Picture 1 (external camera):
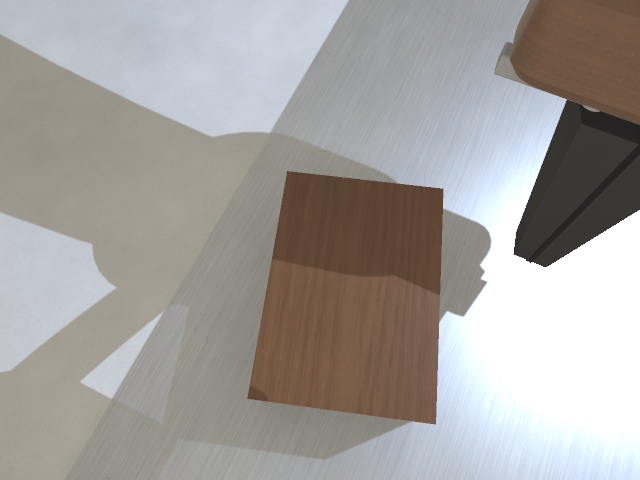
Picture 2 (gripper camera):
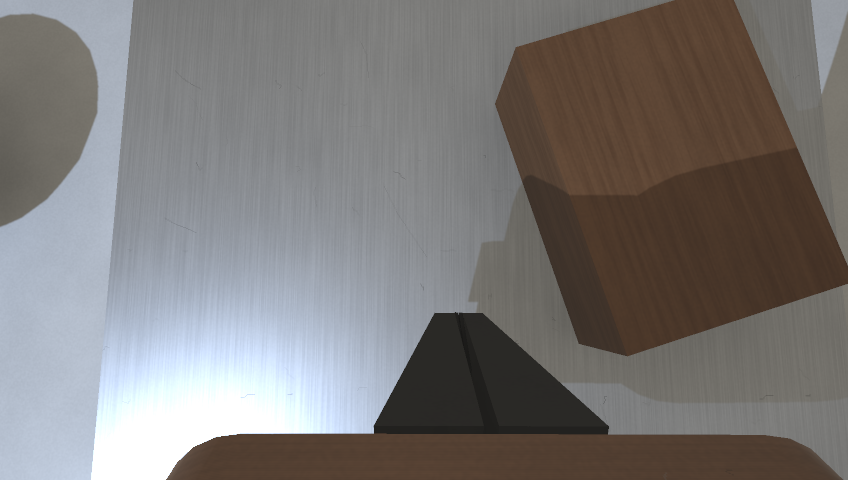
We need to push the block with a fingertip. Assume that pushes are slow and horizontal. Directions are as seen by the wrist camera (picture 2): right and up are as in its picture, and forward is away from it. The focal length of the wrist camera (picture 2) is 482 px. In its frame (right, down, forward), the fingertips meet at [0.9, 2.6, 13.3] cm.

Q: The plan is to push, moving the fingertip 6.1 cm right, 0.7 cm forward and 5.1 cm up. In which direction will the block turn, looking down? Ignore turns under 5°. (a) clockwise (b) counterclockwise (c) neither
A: c

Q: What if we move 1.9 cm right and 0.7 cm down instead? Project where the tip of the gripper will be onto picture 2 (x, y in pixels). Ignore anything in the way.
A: [525, 360]

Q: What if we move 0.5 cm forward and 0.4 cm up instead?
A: [456, 319]
